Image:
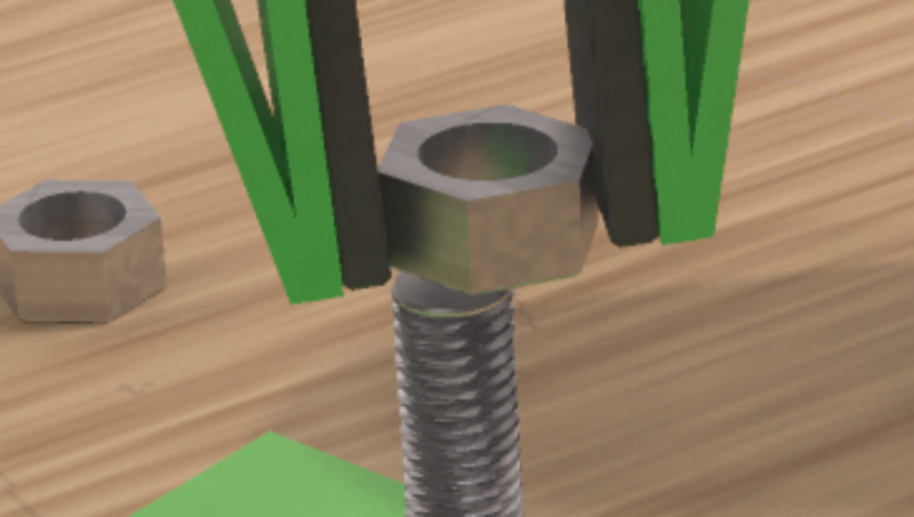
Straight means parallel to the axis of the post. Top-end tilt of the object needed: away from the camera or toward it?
The top end needs tilting 2° toward the camera.
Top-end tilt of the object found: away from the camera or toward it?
The top end is tilted 2° away from the camera.
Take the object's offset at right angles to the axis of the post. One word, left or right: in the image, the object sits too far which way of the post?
right
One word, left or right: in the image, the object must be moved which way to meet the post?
left
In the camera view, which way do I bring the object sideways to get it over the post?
To the left
